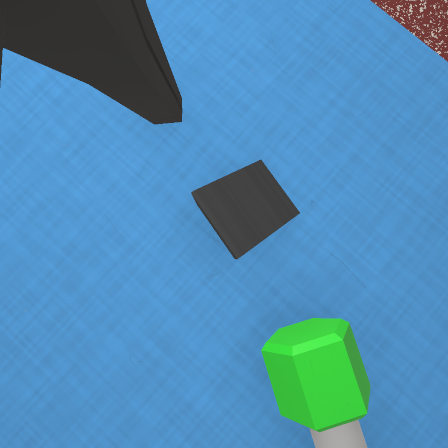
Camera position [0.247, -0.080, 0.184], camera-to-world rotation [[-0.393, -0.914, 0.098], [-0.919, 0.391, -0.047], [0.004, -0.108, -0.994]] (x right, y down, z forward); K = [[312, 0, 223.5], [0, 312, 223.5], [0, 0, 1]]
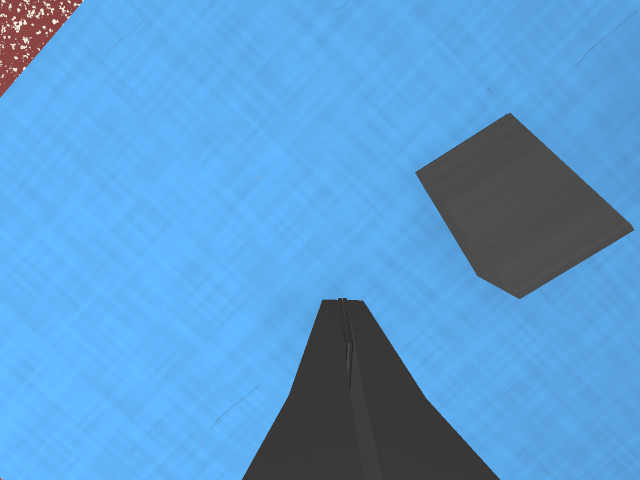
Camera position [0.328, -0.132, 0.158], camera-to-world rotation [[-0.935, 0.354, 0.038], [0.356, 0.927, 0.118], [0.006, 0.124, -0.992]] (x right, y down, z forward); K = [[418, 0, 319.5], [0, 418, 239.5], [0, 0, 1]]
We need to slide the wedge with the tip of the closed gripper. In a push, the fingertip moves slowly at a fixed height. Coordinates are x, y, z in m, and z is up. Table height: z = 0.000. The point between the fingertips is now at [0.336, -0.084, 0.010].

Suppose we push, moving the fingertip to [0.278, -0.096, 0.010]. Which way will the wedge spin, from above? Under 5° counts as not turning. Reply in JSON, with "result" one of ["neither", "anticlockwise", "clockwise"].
{"result": "neither"}

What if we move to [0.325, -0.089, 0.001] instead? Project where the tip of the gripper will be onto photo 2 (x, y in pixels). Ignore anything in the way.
[363, 290]
